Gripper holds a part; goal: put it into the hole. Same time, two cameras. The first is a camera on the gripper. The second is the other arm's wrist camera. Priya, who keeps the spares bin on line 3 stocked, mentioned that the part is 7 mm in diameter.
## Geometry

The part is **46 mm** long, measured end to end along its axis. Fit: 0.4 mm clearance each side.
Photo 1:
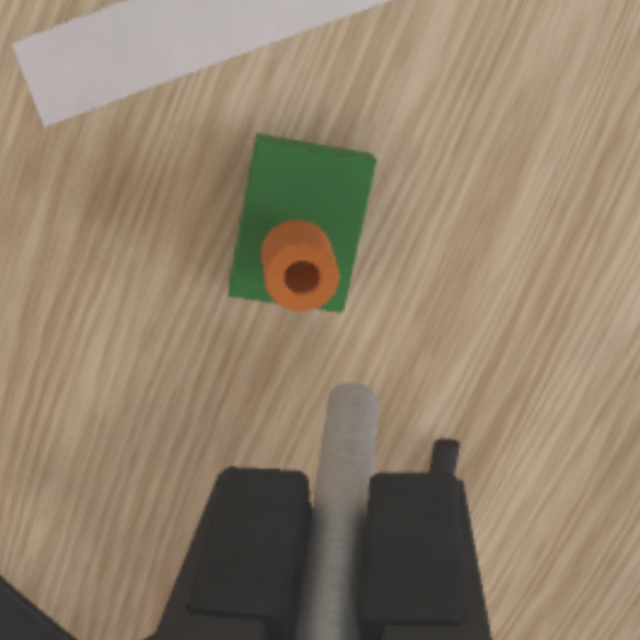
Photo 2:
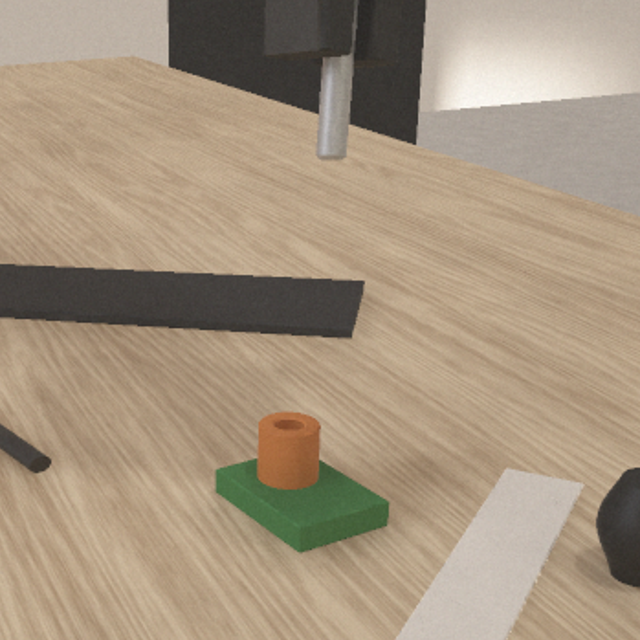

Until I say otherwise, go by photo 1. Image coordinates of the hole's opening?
[301, 278]
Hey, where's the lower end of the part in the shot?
[353, 397]
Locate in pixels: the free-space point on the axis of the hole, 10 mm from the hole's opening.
[306, 297]
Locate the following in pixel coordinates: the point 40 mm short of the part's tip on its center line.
[329, 621]
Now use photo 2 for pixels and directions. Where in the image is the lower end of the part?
[330, 160]
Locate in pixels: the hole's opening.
[289, 423]
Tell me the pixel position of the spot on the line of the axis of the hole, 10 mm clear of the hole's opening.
[290, 388]
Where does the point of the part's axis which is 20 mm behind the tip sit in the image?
[337, 71]
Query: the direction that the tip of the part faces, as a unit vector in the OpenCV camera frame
[-0.04, 0.98, 0.17]
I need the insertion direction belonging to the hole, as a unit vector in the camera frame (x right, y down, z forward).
[0.04, 0.92, 0.39]
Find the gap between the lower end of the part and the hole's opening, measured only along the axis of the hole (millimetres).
71.0 mm
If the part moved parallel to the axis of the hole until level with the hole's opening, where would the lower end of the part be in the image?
[318, 437]
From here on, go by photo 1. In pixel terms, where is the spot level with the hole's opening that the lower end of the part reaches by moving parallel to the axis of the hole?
[307, 229]
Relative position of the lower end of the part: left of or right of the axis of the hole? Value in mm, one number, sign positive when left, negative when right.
-3.5
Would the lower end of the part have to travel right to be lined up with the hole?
no
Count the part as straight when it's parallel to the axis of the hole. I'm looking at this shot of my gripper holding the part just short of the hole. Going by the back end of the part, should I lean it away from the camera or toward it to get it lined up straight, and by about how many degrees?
Toward the camera, 5.3°
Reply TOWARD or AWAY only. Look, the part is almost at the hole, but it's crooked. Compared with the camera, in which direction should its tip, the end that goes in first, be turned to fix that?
AWAY
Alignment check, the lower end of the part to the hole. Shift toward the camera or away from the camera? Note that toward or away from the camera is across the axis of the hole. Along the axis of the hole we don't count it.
away
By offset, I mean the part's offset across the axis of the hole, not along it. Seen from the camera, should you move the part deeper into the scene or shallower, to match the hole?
Deeper
